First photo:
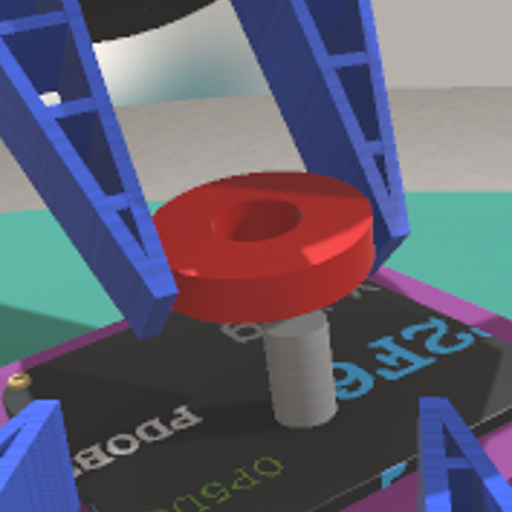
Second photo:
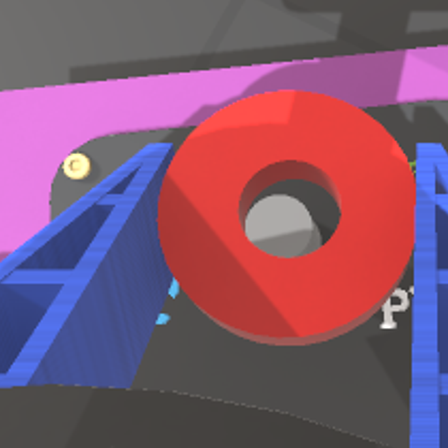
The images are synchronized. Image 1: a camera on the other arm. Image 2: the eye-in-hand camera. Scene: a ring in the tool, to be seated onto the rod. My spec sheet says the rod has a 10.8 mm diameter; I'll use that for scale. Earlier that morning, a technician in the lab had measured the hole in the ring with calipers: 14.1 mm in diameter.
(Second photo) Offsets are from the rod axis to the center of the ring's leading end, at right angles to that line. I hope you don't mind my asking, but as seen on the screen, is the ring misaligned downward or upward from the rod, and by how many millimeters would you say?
Downward, 1.2 mm
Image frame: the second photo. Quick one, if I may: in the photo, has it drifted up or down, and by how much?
Down, 1.2 mm
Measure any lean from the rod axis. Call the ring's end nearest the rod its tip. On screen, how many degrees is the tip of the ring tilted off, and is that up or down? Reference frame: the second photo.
7°, down
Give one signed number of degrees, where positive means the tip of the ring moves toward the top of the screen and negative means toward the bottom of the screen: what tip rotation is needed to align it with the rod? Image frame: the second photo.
7
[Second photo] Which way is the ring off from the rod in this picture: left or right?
right
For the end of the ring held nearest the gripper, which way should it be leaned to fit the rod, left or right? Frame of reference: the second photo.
left
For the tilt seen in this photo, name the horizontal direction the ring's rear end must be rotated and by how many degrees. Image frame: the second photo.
Left, 3°
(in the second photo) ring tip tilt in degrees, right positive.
-3
